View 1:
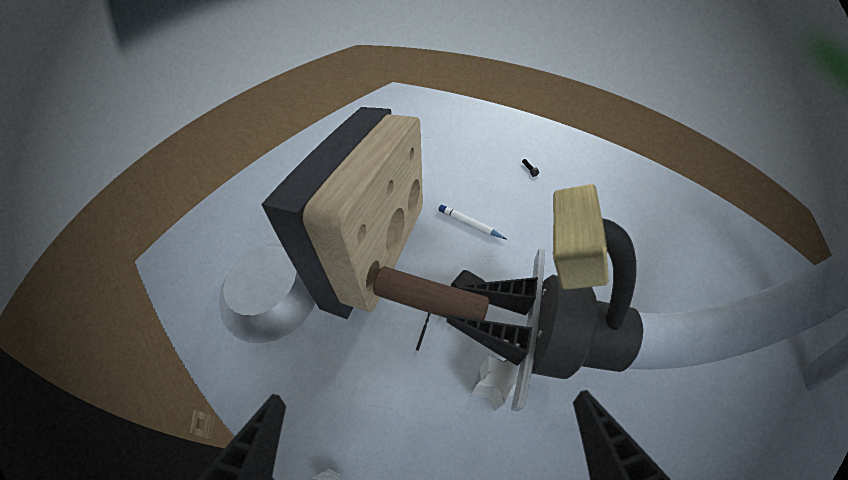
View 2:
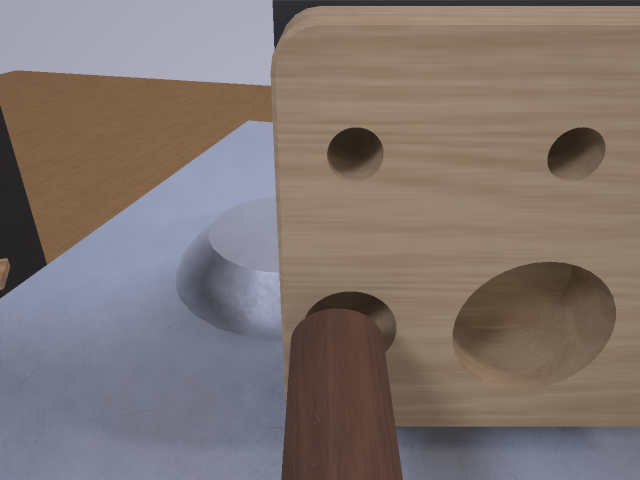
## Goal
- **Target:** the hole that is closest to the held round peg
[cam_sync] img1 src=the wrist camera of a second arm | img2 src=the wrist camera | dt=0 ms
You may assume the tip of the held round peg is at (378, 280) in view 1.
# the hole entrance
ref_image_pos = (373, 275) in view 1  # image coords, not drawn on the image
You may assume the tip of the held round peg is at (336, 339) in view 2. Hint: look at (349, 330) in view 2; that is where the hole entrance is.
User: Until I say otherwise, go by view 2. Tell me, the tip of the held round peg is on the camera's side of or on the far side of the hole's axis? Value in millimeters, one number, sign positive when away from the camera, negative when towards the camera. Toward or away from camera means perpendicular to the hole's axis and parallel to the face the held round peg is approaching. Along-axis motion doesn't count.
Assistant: -2.4

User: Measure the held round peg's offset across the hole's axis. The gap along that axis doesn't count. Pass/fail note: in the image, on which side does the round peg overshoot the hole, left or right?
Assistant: Left

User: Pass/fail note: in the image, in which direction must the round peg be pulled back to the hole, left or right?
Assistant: Right

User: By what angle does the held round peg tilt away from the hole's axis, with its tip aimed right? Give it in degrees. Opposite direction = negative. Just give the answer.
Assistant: 0

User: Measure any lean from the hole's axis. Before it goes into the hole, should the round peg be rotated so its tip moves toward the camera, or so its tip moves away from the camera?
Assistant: It should be rotated so its tip moves away from the camera.

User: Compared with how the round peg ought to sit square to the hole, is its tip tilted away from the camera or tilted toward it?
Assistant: Toward it

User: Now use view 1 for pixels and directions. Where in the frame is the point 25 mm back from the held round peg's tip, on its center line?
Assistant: (408, 290)

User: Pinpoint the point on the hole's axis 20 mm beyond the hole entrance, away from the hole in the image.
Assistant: (396, 282)

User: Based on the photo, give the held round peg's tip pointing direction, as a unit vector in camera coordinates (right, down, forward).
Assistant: [-0.95, -0.27, 0.18]

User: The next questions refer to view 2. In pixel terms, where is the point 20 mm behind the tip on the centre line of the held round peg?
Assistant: (338, 401)

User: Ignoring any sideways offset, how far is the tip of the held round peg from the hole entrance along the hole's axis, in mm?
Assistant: 6.4 mm

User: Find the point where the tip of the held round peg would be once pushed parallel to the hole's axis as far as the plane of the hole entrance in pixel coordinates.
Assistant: (336, 324)

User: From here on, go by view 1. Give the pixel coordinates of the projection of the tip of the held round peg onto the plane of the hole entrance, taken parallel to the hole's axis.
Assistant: (370, 278)

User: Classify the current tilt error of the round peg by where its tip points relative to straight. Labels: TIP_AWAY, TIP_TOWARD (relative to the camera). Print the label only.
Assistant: TIP_TOWARD
